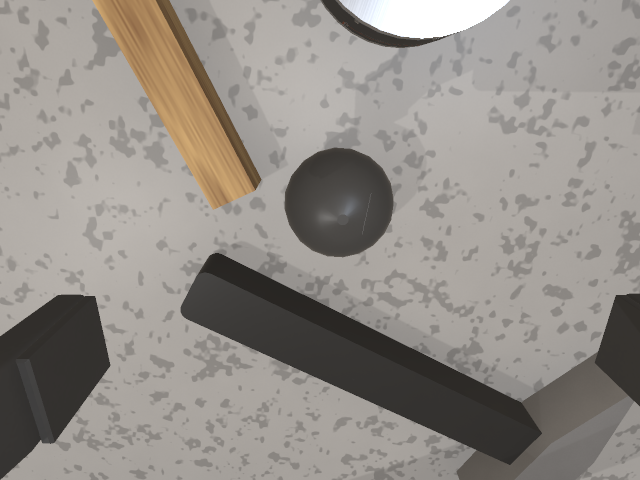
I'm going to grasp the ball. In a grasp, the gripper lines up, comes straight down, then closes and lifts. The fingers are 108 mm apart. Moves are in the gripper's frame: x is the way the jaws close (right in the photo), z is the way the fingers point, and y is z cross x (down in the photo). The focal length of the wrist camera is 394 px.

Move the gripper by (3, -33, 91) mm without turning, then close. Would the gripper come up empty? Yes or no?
Yes

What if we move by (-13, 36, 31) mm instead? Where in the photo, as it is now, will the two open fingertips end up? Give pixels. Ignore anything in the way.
(132, 371) and (467, 369)

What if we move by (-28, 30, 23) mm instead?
(63, 373) and (430, 371)

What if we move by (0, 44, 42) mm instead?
(185, 369) and (490, 368)

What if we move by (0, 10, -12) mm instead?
(83, 409) and (631, 405)

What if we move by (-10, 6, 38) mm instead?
(135, 277) and (484, 277)
